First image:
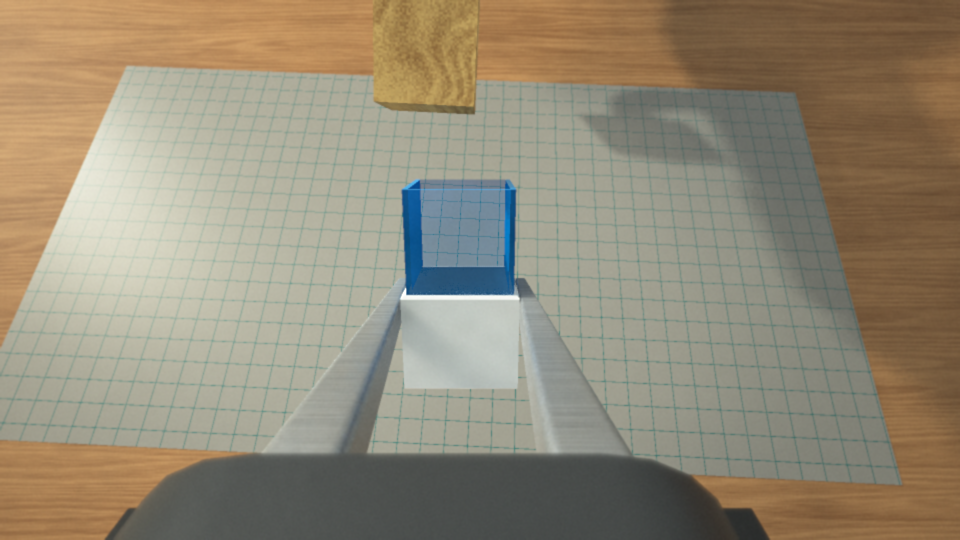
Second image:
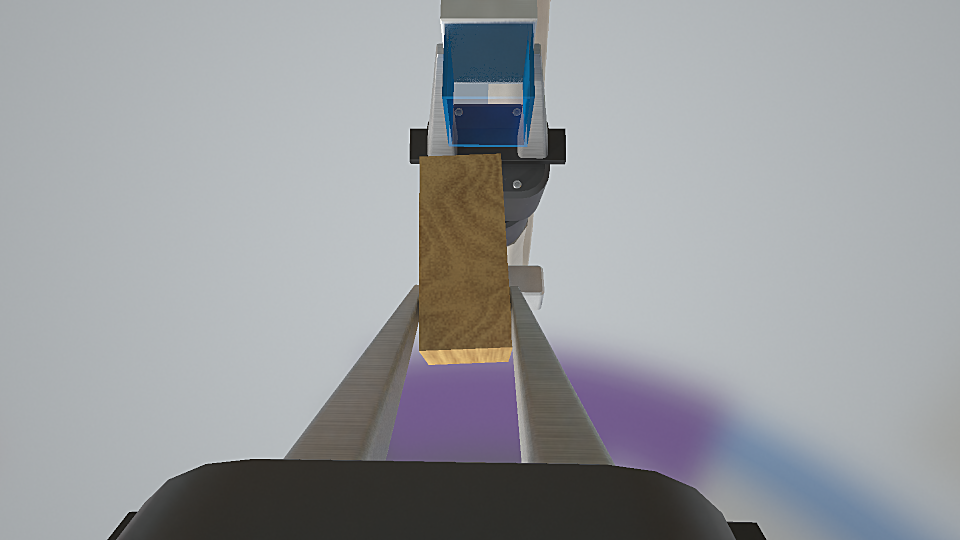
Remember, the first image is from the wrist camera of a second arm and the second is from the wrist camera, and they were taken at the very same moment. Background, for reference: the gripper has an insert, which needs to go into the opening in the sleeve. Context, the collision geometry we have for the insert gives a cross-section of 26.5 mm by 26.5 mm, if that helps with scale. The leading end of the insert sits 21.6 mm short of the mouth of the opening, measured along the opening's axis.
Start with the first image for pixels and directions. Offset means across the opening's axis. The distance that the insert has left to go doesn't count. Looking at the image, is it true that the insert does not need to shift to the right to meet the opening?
No

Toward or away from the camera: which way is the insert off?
Away from the camera

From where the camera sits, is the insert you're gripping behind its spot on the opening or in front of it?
Behind

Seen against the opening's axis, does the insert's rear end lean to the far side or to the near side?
far side

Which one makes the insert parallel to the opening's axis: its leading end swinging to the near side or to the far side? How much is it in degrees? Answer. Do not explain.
far side, 2°

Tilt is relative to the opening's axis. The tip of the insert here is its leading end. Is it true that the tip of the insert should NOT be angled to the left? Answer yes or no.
yes
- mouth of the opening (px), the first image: [461, 183]
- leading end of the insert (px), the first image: [428, 108]
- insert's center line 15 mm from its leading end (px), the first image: [430, 53]
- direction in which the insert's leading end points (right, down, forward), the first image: [-0.05, 0.97, 0.23]
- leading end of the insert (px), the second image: [461, 176]
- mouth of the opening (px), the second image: [488, 123]
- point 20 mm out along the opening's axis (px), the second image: [487, 172]
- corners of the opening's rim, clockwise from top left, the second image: [446, 99], [530, 99], [523, 144], [452, 144]
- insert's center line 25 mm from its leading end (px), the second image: [463, 241]
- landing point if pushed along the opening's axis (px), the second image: [463, 123]
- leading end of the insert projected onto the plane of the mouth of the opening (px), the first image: [430, 183]

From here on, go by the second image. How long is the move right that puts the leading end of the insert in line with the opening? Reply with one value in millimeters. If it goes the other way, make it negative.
9.2

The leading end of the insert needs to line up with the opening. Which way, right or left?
right
